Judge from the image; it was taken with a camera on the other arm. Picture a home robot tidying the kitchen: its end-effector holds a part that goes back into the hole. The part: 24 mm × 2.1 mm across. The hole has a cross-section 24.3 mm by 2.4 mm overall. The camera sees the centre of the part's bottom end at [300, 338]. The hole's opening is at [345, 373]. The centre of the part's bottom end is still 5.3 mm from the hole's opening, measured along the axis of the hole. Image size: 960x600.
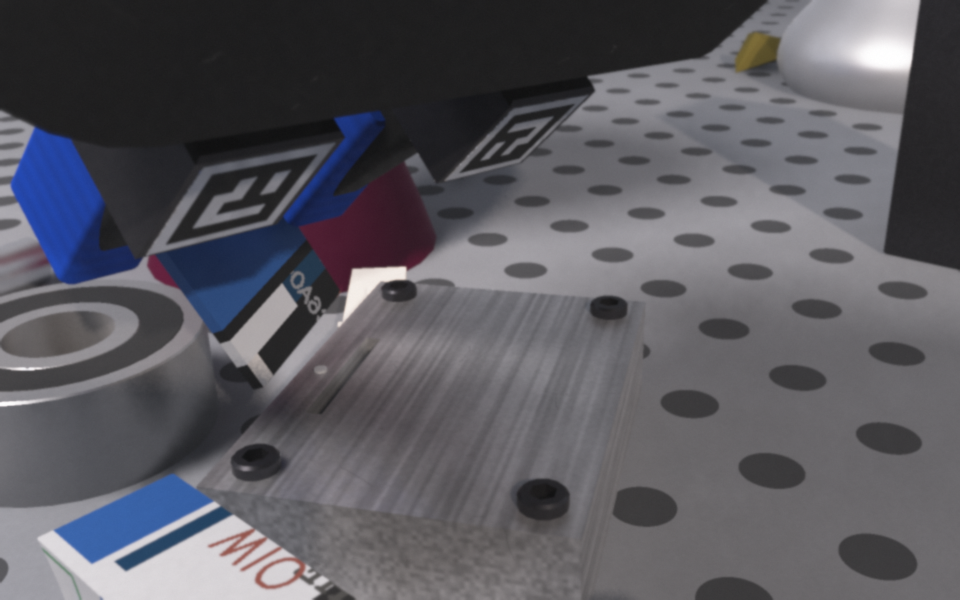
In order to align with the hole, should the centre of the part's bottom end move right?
Yes

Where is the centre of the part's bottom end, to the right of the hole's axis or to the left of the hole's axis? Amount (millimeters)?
Left, 6 mm

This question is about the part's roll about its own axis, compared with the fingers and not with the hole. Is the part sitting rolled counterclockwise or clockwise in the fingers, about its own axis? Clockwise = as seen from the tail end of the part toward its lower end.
Counterclockwise

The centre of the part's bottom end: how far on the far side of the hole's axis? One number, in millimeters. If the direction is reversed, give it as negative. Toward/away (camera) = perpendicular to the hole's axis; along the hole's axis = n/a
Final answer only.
2

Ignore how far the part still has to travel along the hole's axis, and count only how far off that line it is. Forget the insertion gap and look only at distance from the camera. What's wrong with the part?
Too far from the camera.

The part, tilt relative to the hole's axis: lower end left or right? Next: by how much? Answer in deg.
Right, 27°

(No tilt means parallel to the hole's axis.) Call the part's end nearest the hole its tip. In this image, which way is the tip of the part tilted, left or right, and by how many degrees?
Right, 27 degrees

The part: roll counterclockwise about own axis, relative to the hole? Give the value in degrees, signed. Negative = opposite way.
-9

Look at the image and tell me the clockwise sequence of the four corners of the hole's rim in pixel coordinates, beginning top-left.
[366, 337], [380, 339], [321, 414], [305, 412]

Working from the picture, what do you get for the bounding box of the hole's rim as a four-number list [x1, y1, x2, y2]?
[305, 337, 380, 414]

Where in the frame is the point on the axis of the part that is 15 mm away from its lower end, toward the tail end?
[243, 256]

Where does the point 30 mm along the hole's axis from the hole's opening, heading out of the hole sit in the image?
[328, 180]

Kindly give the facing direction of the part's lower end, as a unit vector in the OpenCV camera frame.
[0.47, 0.80, 0.37]

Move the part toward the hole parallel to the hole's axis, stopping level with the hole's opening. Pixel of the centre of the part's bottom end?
[303, 370]

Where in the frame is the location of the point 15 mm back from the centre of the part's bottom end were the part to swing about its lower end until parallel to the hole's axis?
[290, 244]
